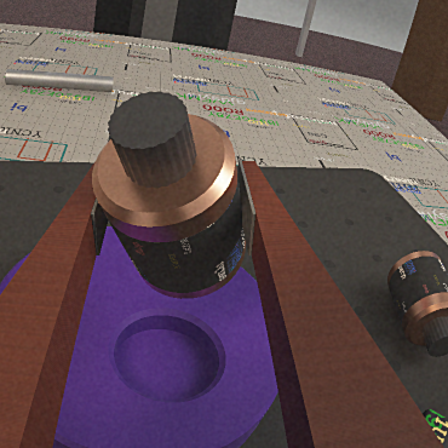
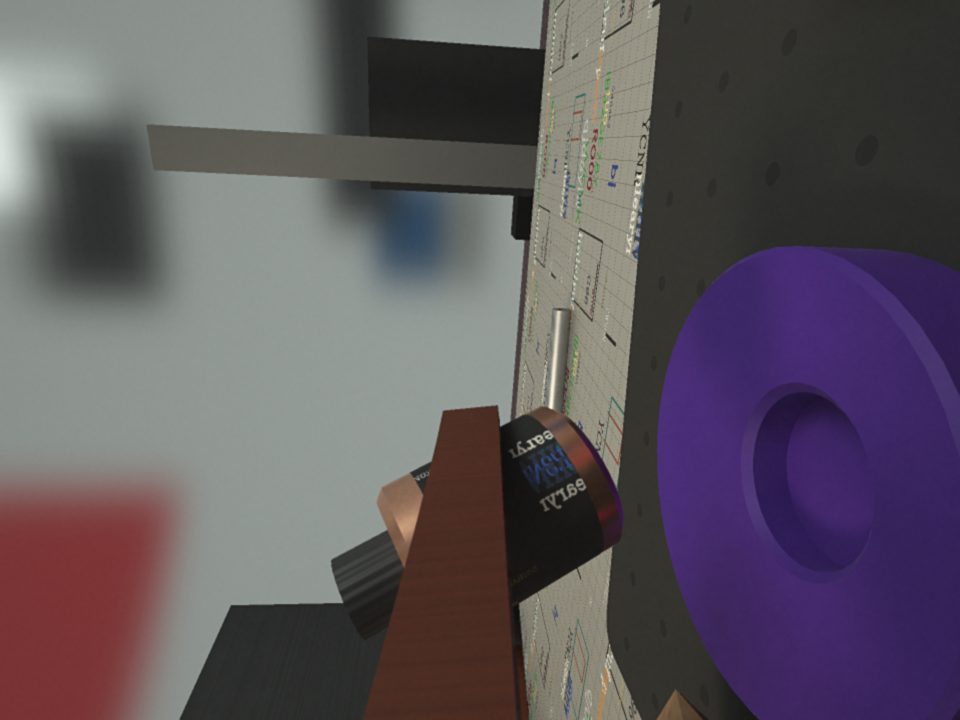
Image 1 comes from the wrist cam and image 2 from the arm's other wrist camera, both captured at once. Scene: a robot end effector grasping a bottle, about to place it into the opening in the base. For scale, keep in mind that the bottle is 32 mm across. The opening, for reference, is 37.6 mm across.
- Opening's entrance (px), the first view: (167, 351)
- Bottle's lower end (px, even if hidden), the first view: (190, 250)
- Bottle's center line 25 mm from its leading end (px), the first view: (173, 200)
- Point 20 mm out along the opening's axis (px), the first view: (176, 316)
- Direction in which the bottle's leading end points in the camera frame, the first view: [0.17, 0.65, 0.74]
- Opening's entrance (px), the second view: (795, 479)
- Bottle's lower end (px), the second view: (581, 469)
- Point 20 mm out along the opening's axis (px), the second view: (706, 479)
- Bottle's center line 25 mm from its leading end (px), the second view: (478, 527)
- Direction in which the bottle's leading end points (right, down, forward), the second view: [0.88, -0.41, 0.25]
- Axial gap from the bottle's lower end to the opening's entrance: 46.1 mm
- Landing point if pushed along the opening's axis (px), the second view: (786, 470)
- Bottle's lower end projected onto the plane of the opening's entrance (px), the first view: (167, 344)
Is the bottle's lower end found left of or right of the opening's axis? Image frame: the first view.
Left
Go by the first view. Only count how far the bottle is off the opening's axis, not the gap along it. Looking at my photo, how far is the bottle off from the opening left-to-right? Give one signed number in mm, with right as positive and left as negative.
-0.8 mm
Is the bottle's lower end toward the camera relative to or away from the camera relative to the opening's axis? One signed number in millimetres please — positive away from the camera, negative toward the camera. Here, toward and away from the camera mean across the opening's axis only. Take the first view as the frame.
3.4
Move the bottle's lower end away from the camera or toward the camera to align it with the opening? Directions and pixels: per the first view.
Toward
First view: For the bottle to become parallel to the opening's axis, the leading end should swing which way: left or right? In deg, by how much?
Left, 15°
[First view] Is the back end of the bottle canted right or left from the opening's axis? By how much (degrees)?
Left, 15°
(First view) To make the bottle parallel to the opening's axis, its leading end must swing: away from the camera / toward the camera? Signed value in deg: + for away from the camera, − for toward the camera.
-23
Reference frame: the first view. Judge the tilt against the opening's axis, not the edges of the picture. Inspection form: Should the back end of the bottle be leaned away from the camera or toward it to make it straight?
The back end should be leaned 23° away from the camera.
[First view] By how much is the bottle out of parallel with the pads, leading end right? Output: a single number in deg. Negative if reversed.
10
